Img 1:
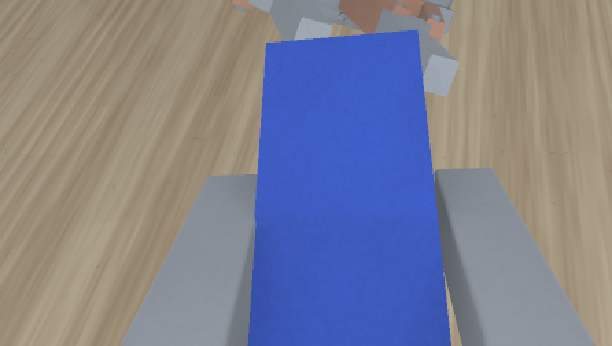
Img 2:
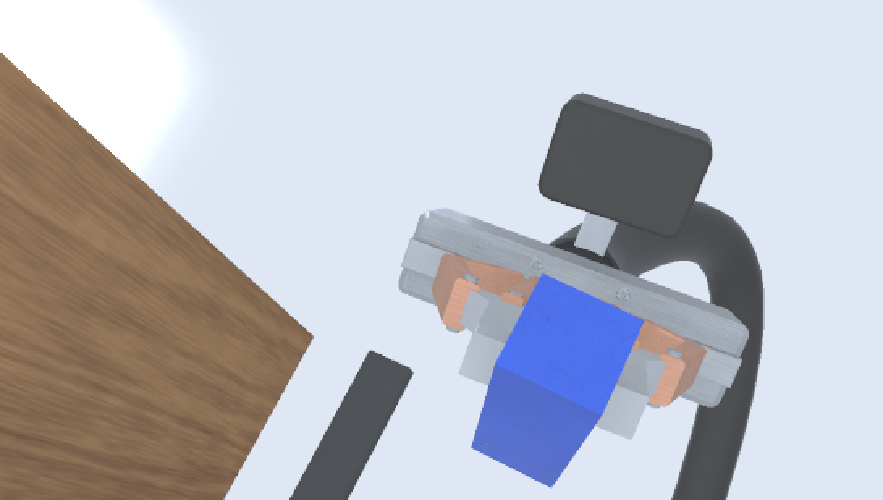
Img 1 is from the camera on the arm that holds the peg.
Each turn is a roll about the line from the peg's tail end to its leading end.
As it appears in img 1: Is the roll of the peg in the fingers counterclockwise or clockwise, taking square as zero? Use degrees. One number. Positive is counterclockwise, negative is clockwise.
+6
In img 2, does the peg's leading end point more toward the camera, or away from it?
Toward
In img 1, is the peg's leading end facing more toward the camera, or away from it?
Away
